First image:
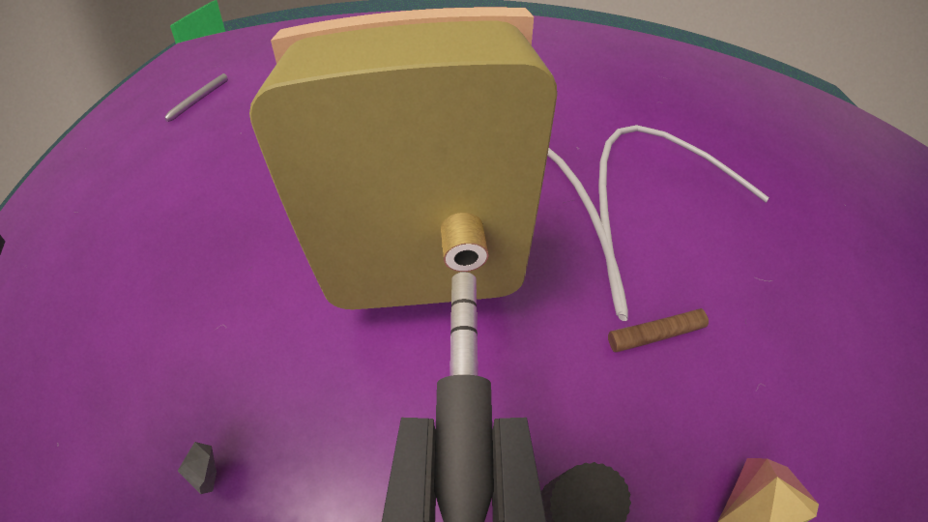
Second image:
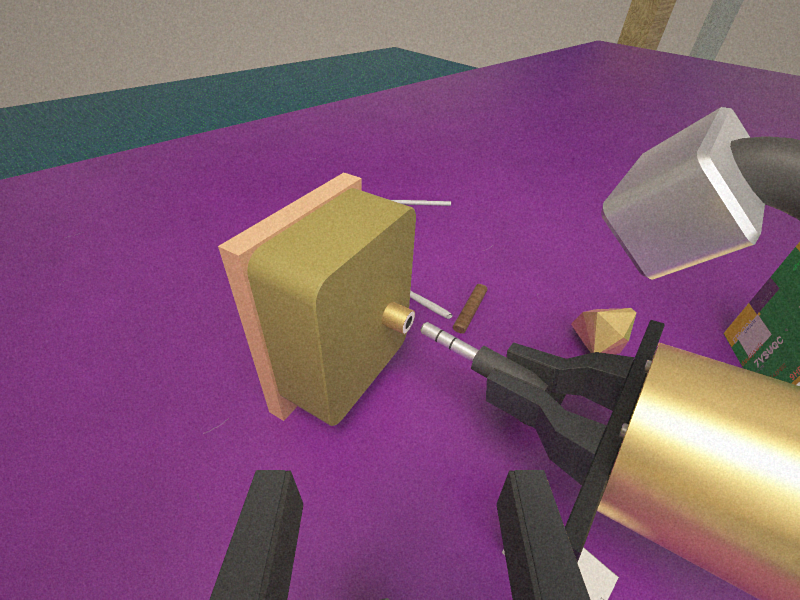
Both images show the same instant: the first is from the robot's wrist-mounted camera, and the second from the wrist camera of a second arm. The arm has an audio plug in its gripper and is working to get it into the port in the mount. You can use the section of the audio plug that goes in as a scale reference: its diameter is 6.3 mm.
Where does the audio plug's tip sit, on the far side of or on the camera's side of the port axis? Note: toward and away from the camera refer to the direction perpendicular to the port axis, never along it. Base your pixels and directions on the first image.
camera's side
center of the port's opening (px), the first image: x=466, y=257
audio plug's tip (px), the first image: x=463, y=276
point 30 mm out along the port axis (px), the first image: x=480, y=353
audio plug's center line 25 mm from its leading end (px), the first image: x=463, y=364
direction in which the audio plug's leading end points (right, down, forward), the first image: [0.00, -0.78, 0.62]
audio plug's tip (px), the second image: x=423, y=327
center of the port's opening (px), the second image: x=408, y=322
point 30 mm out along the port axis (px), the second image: x=464, y=347
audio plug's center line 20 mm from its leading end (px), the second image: x=458, y=346
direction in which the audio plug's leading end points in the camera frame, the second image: [-0.80, -0.43, 0.42]
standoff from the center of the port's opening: 8.8 mm
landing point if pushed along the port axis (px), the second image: x=407, y=319
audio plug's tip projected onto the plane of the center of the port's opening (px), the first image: x=460, y=251
